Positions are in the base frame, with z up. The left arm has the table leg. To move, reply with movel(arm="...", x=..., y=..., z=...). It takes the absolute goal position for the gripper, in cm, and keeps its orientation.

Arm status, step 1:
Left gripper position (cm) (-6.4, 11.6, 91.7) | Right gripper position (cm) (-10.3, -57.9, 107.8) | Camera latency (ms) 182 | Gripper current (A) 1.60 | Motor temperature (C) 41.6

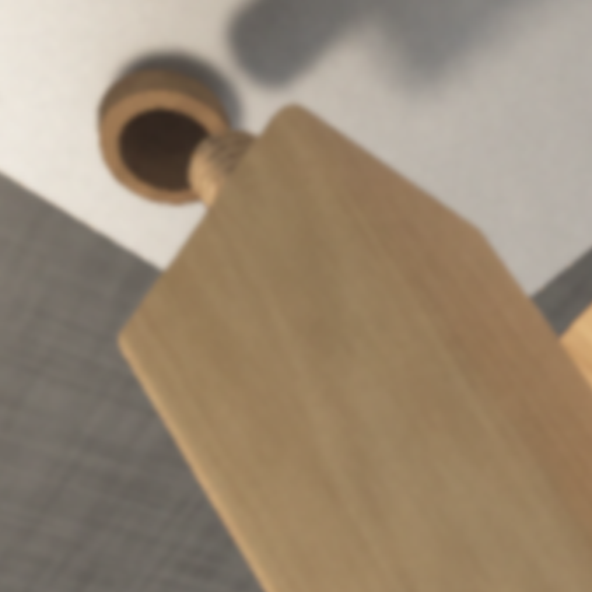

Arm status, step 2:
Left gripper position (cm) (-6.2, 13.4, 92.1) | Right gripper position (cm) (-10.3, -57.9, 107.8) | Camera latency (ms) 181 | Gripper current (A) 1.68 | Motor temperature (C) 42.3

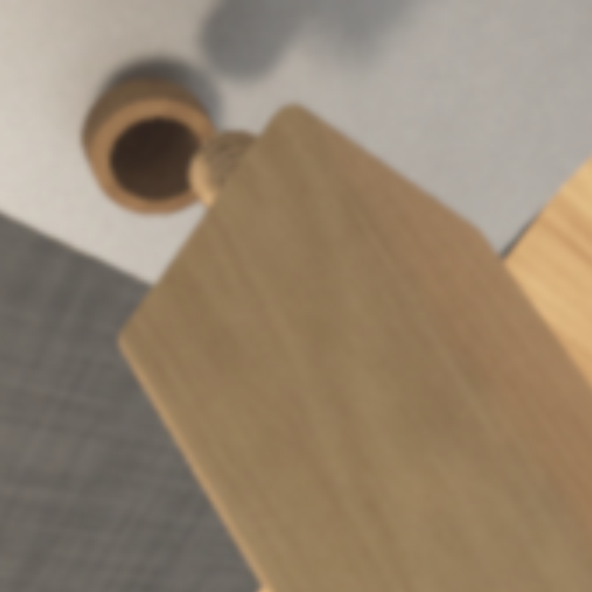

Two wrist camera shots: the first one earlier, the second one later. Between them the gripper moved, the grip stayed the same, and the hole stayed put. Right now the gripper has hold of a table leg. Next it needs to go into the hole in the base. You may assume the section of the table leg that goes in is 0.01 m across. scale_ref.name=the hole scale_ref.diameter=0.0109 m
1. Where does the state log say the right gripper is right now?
(-10.3, -57.9, 107.8)
